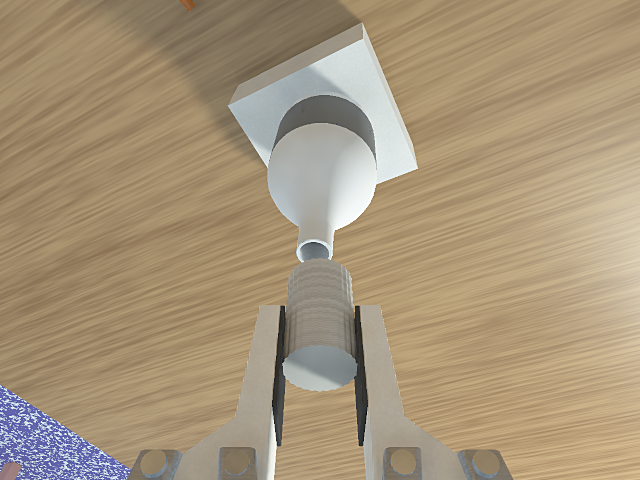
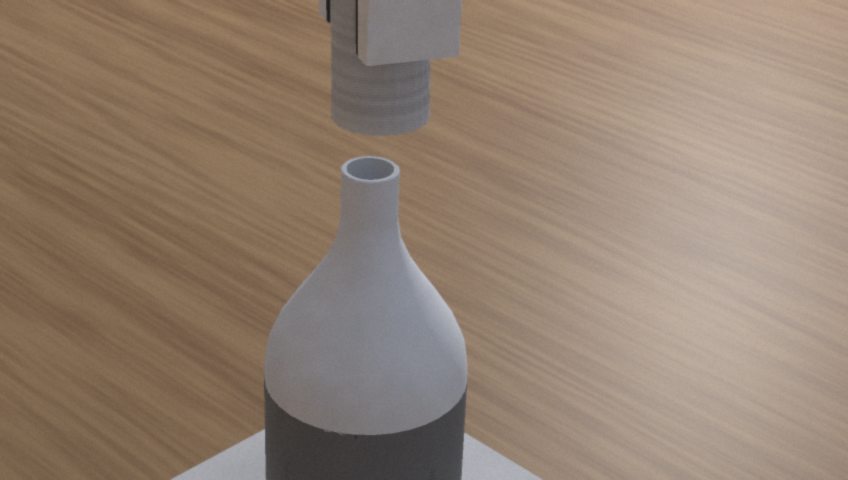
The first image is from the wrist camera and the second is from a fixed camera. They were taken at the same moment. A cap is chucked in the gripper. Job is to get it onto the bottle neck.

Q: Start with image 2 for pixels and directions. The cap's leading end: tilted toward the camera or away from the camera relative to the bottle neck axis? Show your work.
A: Leading end at (380, 117)
10 mm back along its center line: (380, 67)
If it were straight, that would be at (381, 68)
The difference has a component of 1.1 px away from the camera
At about 2.14 px/mm, that's 1.1 / 2.14 = 0.5 mm
Its tail end leans asin(0.5 / 10) = 3° that way, so its leading end points toward the camera
Answer: Toward
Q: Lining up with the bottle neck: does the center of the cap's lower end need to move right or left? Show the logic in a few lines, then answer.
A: Leading end at (380, 117), bottle neck at (370, 168)
Gap along the axis ≈ 9.5 mm
Pushed straight on, it lands at (379, 161)
Its miss has a component of 9.1 px right
Scale that way ≈ 5.23 px/mm
Offset = 9.1 / 5.23 = 1.7 mm
Answer: Left
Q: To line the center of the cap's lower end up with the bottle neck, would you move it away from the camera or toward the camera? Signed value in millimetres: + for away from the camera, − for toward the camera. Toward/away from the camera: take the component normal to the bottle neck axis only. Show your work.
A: Image 2: leading end at (380, 117), bottle neck at (370, 168)
Image 1: leading end at (319, 281), bottle neck at (314, 253)
Let g be the gap along the axis, d the offset away from image 2's camera, and s the offset to the right in image 2
s ≈ 1.7 mm
In image 2 it looks 9.8 mm out along the axis: 0.89 g + 0.45 d = 9.8
In image 1 it looks 2.5 mm across the axis (right is positive): 0.97 d - 0.23 s = 2.5
Solving: g = 9.5 mm, d = 3.0 mm
Answer: -3.0
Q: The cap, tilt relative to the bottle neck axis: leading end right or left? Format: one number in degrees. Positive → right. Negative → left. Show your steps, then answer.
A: Leading end at (380, 117)
10 mm back along its center line: (380, 67)
If it were straight, that would be at (381, 68)
The difference has a component of 1.0 px left
At about 5.37 px/mm, that's 1.0 / 5.37 = 0.2 mm
Its tail end leans asin(0.2 / 10) = 1° that way, so its leading end points right
Answer: 1
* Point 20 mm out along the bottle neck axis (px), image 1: (309, 301)
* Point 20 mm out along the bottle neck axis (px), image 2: (372, 72)
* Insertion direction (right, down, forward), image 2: [-0.03, 0.87, 0.49]
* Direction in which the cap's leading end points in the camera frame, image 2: [-0.01, 0.90, 0.45]
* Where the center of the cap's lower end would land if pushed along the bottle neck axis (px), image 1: (321, 260)
